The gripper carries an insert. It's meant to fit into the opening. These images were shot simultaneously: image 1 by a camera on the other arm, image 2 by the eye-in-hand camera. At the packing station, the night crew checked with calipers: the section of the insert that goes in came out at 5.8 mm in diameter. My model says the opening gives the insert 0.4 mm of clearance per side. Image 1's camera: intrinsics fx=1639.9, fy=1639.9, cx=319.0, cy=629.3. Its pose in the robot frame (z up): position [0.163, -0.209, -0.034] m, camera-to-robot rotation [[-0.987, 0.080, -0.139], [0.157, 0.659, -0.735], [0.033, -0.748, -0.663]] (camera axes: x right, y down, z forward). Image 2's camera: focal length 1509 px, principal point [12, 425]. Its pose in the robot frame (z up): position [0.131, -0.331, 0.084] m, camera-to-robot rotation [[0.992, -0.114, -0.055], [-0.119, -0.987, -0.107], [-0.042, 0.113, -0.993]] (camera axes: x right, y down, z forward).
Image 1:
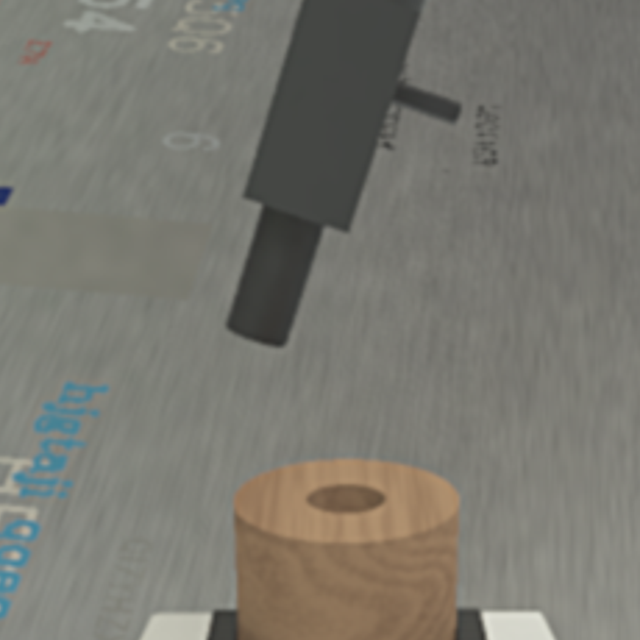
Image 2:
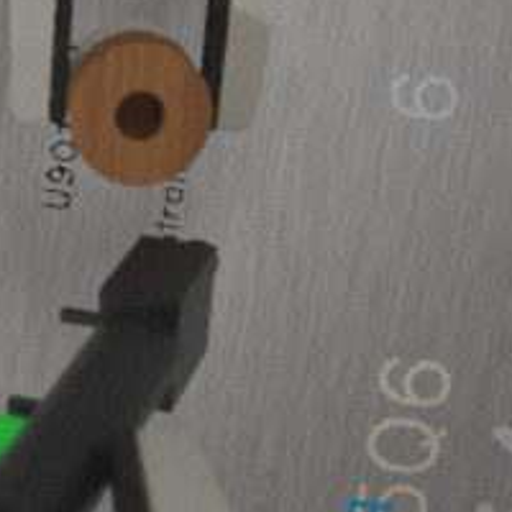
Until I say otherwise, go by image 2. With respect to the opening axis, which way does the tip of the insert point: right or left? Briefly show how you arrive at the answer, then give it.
Tip at [197, 259]
50 mm back along its center line: [82, 431]
If it were straight, that would be at [251, 399]
The difference has a component of 164.8 px left
At about 10.1 px/mm, that's 164.8 / 10.1 = 16.3 mm
Its rear end leans asin(16.3 / 50) = 19° that way, so its tip points right
So: Right
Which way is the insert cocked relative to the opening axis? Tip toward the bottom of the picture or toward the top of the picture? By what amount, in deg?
Up, 5°
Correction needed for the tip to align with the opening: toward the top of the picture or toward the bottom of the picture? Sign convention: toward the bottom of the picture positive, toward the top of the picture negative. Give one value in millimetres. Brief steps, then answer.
Tip at [197, 259], opening at [140, 116]
Gap along the axis ≈ 9.0 mm
Pushed straight in, it lands at [190, 241]
Its miss has a component of 125.3 px toward the bottom of the picture
Scale that way ≈ 7.5 px/mm
Offset = 125.3 / 7.5 = 16.7 mm
So: -16.7
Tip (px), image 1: [255, 336]
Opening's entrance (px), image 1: [346, 498]
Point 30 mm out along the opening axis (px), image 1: [344, 121]
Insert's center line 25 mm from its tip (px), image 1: [345, 53]
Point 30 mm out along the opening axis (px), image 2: [159, 165]
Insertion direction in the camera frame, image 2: [0.01, -0.38, 0.93]
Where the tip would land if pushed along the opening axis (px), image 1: [258, 433]
